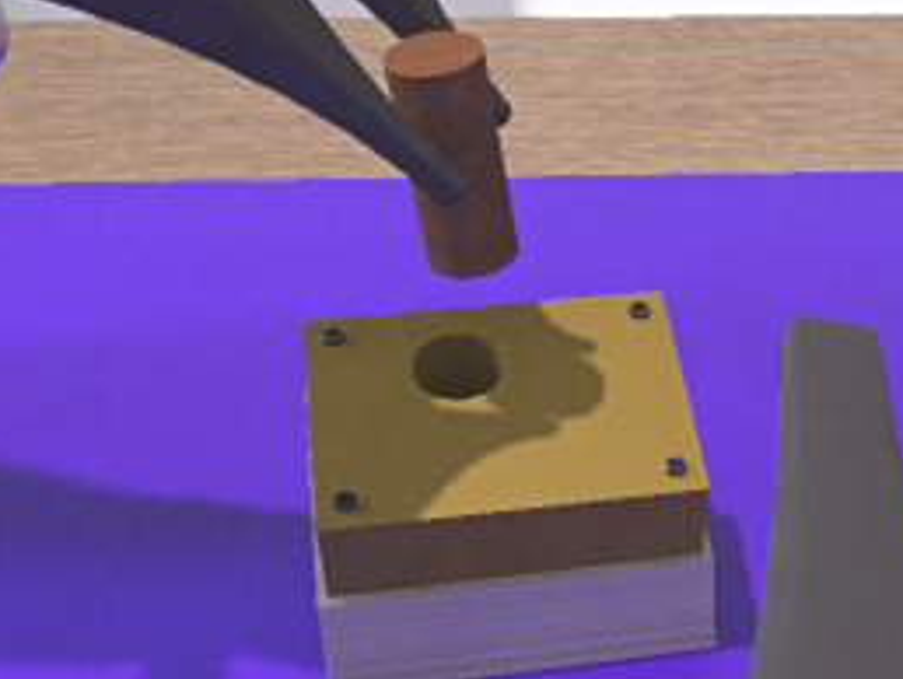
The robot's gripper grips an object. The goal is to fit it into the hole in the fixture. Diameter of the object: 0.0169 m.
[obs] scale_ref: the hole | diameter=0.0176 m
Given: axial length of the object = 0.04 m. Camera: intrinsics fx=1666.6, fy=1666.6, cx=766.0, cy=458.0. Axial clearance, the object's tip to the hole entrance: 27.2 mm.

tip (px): (472, 253)
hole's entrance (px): (457, 366)
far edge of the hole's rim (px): (455, 333)
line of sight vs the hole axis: 43°
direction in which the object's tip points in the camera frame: [0.06, 0.77, 0.64]
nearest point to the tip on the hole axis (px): (450, 264)
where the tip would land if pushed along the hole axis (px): (478, 355)
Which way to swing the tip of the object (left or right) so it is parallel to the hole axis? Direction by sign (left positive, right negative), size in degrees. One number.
7
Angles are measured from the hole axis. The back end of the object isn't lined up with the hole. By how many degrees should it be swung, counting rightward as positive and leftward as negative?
+7°
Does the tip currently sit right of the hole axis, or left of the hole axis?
right
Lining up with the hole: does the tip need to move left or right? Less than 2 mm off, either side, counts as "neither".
left
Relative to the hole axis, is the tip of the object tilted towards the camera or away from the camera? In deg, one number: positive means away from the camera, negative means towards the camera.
-12
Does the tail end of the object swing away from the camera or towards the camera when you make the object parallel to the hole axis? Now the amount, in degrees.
towards, 12°
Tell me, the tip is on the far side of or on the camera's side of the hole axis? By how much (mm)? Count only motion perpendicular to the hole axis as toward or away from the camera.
far side, 2.7 mm
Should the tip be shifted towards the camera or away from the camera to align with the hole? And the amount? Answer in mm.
towards, 2.7 mm
